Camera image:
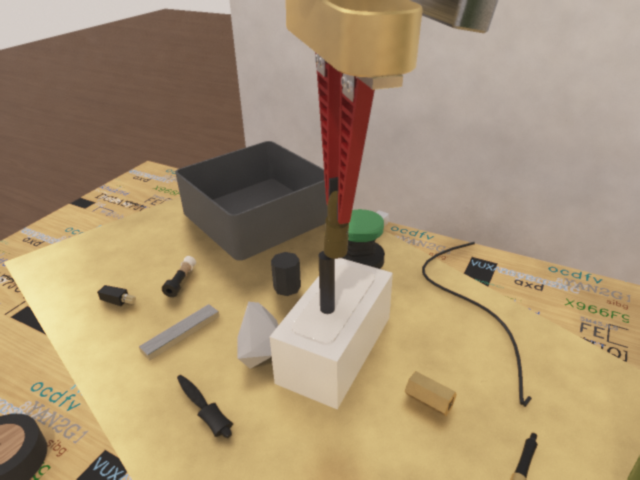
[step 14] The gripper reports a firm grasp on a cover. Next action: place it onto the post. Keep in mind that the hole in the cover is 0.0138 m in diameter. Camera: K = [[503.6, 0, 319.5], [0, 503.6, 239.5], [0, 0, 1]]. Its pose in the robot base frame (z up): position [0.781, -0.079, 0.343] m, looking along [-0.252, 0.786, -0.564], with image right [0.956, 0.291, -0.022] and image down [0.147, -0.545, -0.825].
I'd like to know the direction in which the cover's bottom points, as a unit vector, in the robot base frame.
[-0.08, 0.11, -0.99]
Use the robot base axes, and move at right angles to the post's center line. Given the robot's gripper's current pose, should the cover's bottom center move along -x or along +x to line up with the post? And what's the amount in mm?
5.9 mm -x
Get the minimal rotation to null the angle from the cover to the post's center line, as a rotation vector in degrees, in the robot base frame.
[-6, -5, 0]
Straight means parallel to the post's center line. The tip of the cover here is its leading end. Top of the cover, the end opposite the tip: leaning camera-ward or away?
Camera-ward
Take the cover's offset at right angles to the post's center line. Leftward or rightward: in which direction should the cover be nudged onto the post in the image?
Leftward
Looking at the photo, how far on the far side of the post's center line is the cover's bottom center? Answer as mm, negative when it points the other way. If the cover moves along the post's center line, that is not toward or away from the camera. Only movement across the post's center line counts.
2.5
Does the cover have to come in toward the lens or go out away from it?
in
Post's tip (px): (326, 255)
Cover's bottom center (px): (335, 250)
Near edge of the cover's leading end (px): (335, 259)
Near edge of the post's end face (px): (326, 260)
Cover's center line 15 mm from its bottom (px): (336, 236)
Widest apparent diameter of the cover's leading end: 24 px
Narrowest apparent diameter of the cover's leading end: 16 px
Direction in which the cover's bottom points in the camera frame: [-0.03, 0.75, 0.66]
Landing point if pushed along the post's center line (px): (335, 253)
